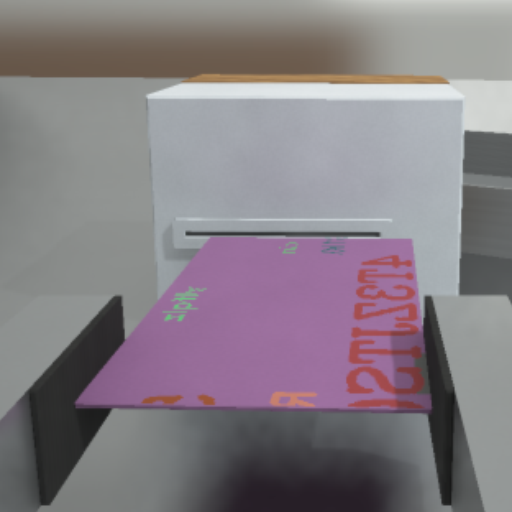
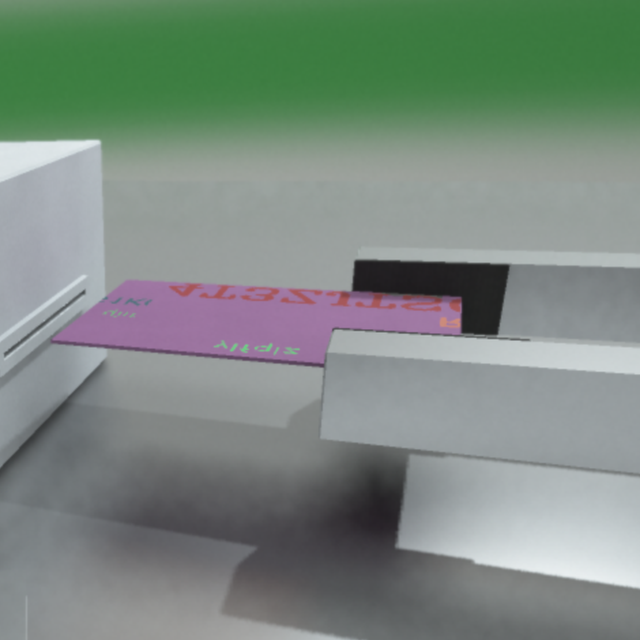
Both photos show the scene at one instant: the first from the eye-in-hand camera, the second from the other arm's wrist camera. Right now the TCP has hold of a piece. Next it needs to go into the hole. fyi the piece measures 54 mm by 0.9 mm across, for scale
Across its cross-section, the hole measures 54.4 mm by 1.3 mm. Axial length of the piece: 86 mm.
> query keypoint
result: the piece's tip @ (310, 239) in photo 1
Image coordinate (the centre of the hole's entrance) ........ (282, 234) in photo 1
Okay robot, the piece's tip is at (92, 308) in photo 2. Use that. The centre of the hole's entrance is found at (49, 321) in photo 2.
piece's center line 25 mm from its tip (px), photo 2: (186, 314)
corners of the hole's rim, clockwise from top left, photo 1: (188, 232), (376, 232), (376, 237), (188, 236)
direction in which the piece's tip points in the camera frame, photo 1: [0.03, -0.21, 0.98]
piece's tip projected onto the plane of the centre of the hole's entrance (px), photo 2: (61, 306)
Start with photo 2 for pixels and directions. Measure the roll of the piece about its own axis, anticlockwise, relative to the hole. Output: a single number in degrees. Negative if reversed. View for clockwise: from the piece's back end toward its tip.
0
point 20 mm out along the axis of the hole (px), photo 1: (273, 257)
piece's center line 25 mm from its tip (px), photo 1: (299, 271)
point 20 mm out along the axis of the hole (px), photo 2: (124, 325)
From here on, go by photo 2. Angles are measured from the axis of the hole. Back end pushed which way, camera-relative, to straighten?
Away from the camera.
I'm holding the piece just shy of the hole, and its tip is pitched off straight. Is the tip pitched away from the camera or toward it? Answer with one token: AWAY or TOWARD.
AWAY
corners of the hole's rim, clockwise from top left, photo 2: (6, 352), (84, 290), (84, 295), (6, 357)
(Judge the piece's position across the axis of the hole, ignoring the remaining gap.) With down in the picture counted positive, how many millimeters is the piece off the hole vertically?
-3.9 mm
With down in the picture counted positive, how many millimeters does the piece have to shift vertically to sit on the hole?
3.9 mm
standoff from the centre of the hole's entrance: 8.7 mm
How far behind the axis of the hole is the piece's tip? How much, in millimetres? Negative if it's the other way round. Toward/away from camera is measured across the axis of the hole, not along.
7.7
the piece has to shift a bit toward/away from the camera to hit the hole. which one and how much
toward, 7.7 mm
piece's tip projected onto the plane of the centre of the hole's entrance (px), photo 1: (313, 230)
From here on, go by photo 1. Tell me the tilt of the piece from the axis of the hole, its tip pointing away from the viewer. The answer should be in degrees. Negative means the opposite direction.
-1
